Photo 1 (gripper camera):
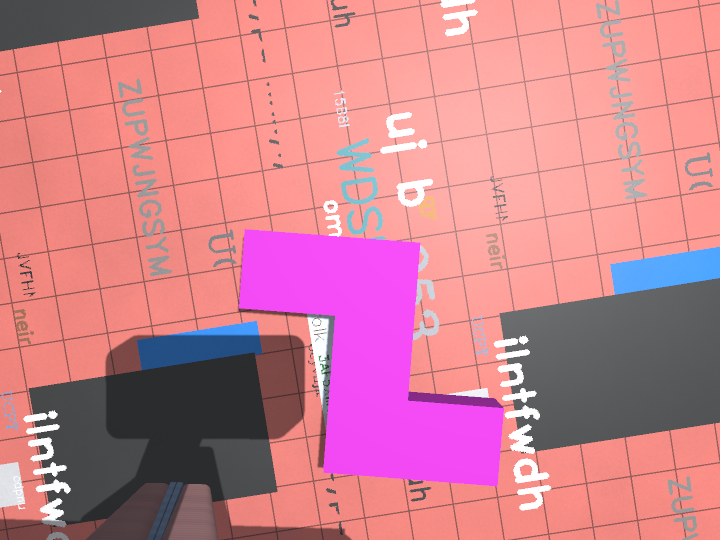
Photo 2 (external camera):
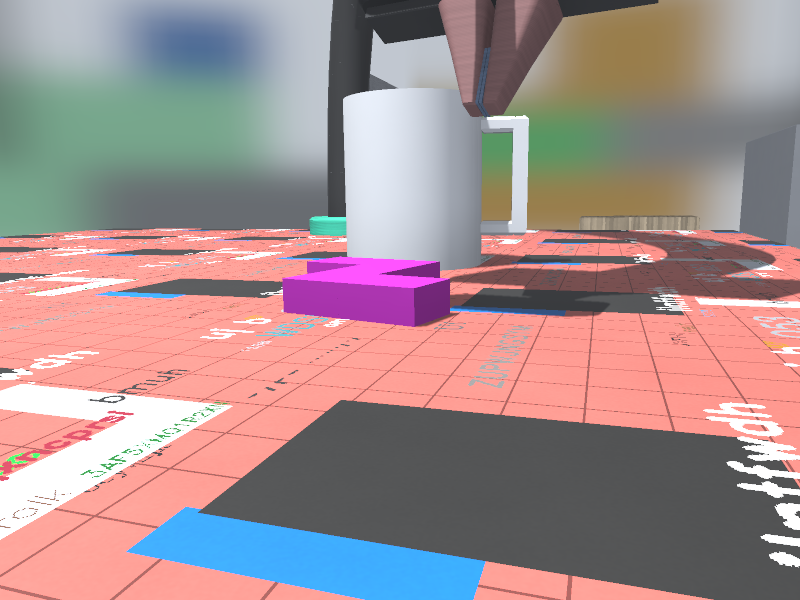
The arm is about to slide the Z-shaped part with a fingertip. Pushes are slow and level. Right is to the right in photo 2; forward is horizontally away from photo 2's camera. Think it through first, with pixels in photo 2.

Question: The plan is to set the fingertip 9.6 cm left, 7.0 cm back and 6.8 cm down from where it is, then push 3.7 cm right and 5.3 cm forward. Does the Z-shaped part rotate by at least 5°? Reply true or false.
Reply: Center of mass: (369, 284)
Path: (194, 314) to (334, 286)
The line of the push goes through the center of mass.
That leaves almost no lever to turn it.
Answer: false
